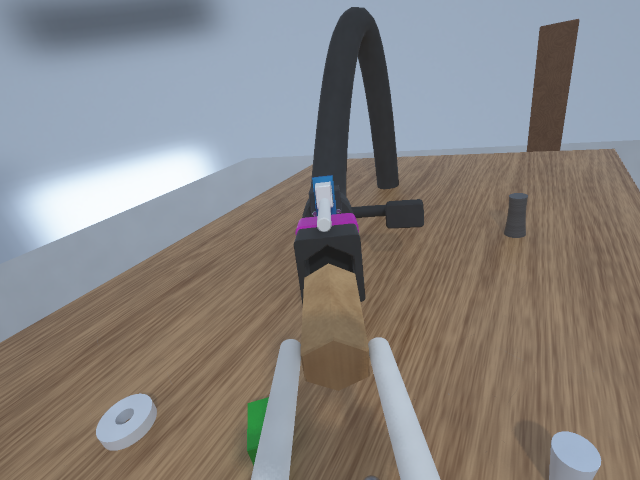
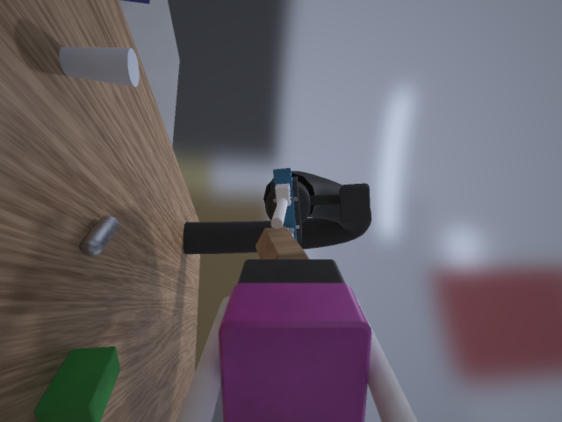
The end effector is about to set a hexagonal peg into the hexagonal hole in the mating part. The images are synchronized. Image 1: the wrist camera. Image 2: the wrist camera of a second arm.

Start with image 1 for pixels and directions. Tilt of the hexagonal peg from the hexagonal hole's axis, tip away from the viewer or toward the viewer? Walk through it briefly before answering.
If it were straight, the hexagonal peg would be seen about 25° from end-on
It's seen about 37° from end-on
Its rear end leans 37 - 25 = 12° away from the viewer, so its tip points toward the viewer
Final answer: toward
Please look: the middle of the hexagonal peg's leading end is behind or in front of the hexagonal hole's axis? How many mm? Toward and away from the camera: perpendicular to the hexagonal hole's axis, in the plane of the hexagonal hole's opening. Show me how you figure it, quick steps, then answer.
Image 1: tip at (330, 286), hexagonal hole at (330, 272)
Image 2: tip at (292, 274), hexagonal hole at (289, 296)
Let g be the gap along the axis, d the offset away from image 1's camera, and s the offset to the right in image 1
s ≈ 0.0 mm
In image 1 it looks 8.8 mm out along the axis: 0.39 g + 0.92 d = 8.8
In image 2 it looks 14.1 mm out along the axis: 0.49 g - 0.02 d + 0.87 s = 14.1
Solving: g = 28.7 mm, d = -2.6 mm
Final answer: in front, 2.6 mm
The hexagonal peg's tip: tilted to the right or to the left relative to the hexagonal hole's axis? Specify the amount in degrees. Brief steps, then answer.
Tip at (330, 286)
50 mm back along its center line: (334, 350)
If it were straight, that would be at (332, 333)
The difference has a component of 2.4 px to the right
At about 2.13 px/mm, that's 2.4 / 2.13 = 1.1 mm
Its rear end leans asin(1.1 / 50) = 1° that way, so its tip points to the left
Final answer: left, 1°
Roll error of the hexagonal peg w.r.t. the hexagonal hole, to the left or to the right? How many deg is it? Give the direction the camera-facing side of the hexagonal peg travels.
right, 1°
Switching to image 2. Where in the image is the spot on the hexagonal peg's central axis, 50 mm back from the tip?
(277, 247)
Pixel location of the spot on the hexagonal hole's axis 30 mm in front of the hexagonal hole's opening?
(288, 273)
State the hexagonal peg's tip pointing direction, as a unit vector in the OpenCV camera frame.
[0.20, 0.23, -0.95]
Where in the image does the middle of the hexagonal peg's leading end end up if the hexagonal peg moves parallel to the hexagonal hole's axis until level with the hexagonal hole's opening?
(293, 296)
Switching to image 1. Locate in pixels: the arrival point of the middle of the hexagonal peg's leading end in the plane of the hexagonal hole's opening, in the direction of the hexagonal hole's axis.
(330, 268)
